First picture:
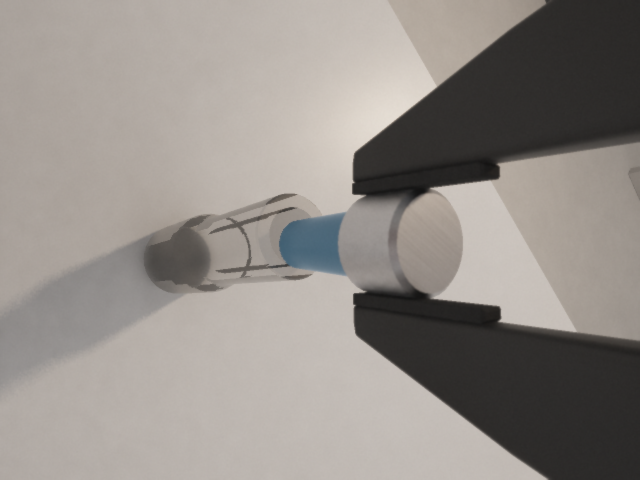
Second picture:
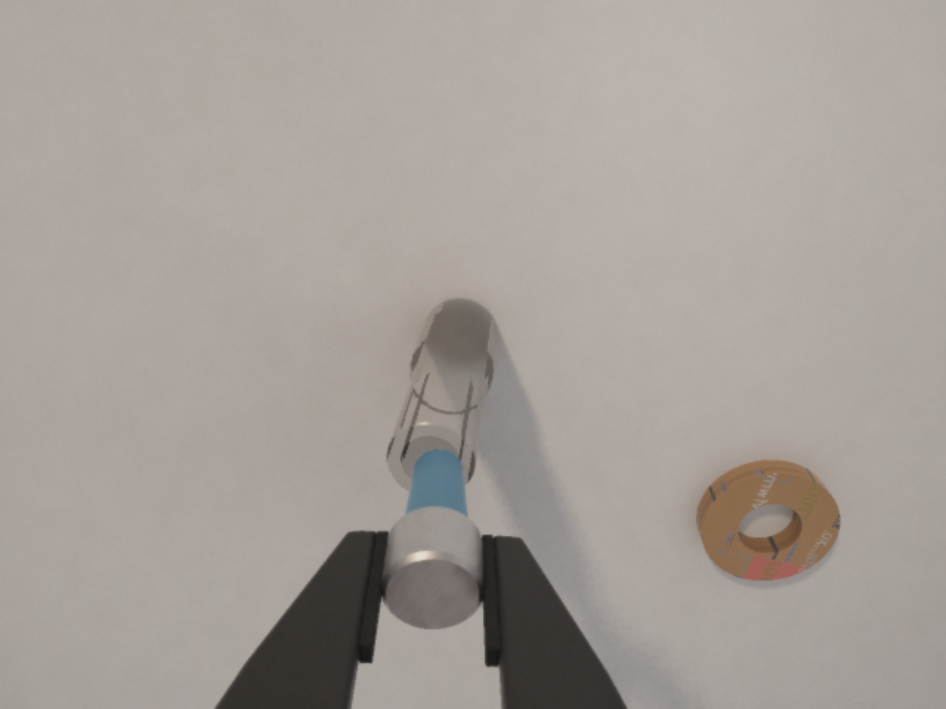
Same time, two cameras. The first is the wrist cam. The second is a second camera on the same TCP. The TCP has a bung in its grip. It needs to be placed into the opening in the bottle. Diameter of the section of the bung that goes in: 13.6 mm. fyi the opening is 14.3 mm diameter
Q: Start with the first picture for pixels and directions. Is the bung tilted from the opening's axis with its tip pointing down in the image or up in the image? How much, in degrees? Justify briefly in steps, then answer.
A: Tip at (299, 244)
30 mm back along its center line: (390, 243)
If it were straight, that would be at (390, 228)
The difference has a component of 14.5 px down in the image
At about 5.36 px/mm, that's 14.5 / 5.36 = 2.7 mm
Its rear end leans asin(2.7 / 30) = 5° that way, so its tip points up in the image
Final answer: up, 5 degrees
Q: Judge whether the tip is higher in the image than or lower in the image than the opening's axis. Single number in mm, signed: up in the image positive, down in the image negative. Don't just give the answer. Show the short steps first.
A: Tip at (299, 244), opening at (294, 236)
Gap along the axis ≈ 2.4 mm
Pushed straight in, it lands at (294, 245)
Its miss has a component of 8.8 px down in the image
Scale that way ≈ 4.13 px/mm
Offset = 8.8 / 4.13 = 2.1 mm
Final answer: -2.1
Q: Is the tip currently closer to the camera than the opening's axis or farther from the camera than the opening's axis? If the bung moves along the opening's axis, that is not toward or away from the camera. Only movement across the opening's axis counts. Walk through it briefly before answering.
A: The first picture: tip at (299, 244), opening at (294, 236)
The second picture: tip at (438, 469), opening at (430, 461)
Let g be the gap along the axis, d the offset away from the first picture's camera, and s the offset downward in the first picture
s ≈ 2.1 mm
In the first picture it looks 0.7 mm out along the axis: 0.57 g + 0.82 d - 0.01 s = 0.7
In the second picture it looks 1.4 mm out along the axis: 0.56 g - 0.79 d - 0.25 s = 1.4
Solving: g = 2.4 mm, d = -0.8 mm
Final answer: closer
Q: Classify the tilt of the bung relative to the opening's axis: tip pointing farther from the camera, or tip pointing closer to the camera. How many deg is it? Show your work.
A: Tip at (299, 244)
30 mm back along its center line: (390, 243)
If it were straight, that would be at (390, 228)
The difference has a component of 2.0 px closer to the camera
At about 3.78 px/mm, that's 2.0 / 3.78 = 0.5 mm
Its rear end leans asin(0.5 / 30) = 1° that way, so its tip points farther from the camera
Final answer: farther, 1 degree
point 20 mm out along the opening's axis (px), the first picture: (348, 225)
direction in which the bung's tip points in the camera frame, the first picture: [-0.60, 0.00, 0.80]
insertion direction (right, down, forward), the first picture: [-0.60, 0.10, 0.79]
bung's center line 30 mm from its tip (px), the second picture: (434, 558)
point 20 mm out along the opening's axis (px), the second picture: (418, 514)
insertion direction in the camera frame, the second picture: [0.07, -0.42, 0.90]
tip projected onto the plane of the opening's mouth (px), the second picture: (439, 464)
